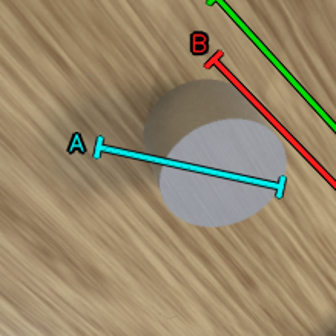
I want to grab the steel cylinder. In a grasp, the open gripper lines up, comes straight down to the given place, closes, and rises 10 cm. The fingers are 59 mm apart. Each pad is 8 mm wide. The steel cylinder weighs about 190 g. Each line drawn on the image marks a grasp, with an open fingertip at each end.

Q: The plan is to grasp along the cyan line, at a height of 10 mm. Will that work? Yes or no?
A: Yes
